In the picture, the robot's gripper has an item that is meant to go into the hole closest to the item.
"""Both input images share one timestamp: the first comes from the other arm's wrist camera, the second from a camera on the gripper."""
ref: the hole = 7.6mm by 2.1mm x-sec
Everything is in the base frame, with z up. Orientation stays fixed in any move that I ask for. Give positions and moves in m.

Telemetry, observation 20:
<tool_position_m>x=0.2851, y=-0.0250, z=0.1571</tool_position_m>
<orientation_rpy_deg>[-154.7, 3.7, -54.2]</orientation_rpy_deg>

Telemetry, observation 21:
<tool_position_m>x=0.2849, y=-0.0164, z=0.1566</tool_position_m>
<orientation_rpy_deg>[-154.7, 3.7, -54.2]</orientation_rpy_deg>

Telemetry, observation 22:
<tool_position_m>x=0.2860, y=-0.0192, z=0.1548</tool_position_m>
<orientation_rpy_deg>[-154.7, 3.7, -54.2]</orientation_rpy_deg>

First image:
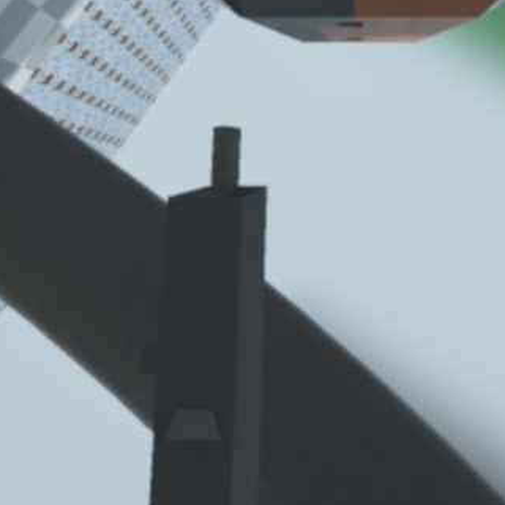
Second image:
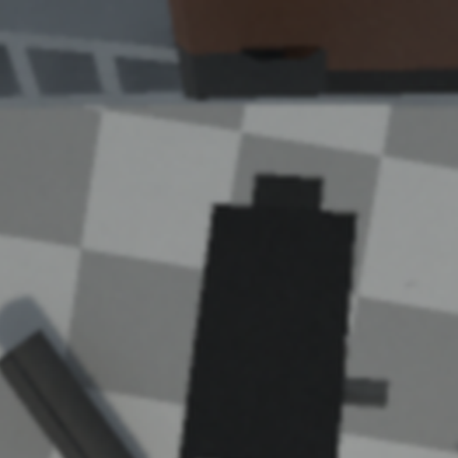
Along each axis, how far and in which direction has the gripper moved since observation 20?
x=0.0009, y=0.0058, z=-0.0023
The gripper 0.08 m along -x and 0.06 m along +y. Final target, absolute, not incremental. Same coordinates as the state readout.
x=0.2060, y=0.0408, z=0.1548
